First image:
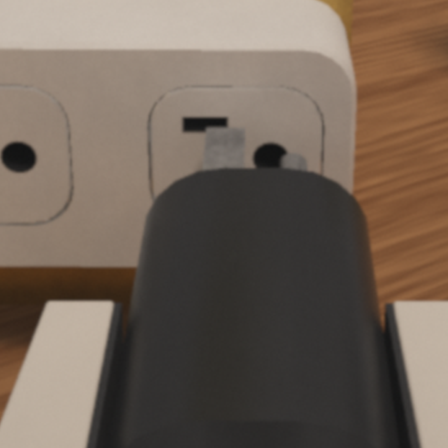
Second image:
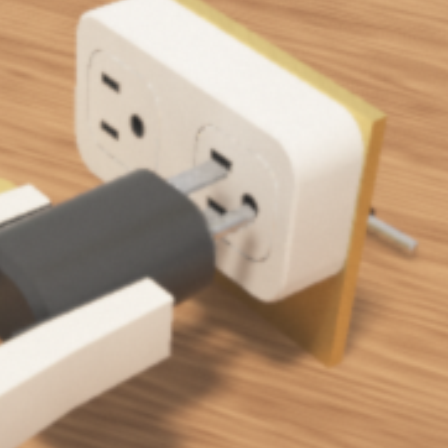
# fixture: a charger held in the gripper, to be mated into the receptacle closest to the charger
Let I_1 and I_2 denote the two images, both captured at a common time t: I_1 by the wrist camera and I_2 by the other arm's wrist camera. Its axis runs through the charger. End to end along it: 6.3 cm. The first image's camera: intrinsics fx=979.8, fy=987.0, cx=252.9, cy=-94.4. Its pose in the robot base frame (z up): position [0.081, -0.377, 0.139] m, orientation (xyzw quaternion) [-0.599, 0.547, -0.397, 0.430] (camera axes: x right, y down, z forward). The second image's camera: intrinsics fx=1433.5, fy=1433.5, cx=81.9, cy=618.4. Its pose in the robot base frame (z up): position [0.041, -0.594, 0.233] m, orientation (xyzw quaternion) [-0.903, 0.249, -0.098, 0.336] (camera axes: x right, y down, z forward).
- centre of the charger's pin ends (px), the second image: [233, 201]
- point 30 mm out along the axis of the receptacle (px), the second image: [130, 237]
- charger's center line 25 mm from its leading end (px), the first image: [255, 270]
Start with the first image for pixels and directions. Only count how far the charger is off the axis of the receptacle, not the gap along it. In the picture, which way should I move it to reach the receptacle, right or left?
left
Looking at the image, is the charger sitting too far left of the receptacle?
No
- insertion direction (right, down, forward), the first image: [0.00, -0.32, 0.95]
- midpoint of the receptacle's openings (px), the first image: [235, 158]
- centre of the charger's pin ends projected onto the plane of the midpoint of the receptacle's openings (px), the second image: [243, 197]
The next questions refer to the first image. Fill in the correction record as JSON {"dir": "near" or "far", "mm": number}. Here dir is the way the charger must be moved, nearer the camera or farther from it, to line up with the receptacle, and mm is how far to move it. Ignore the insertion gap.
{"dir": "far", "mm": 1}
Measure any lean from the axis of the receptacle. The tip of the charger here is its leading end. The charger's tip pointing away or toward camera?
toward
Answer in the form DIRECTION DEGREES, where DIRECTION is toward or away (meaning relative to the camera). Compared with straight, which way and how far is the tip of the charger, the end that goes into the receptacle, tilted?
toward 3
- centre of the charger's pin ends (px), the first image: [257, 163]
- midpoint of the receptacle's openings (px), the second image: [233, 194]
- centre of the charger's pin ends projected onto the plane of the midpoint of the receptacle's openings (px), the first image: [257, 153]
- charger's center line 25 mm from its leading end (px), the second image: [146, 242]
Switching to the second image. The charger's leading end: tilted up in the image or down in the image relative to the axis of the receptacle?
up
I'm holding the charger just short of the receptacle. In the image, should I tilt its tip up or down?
Down
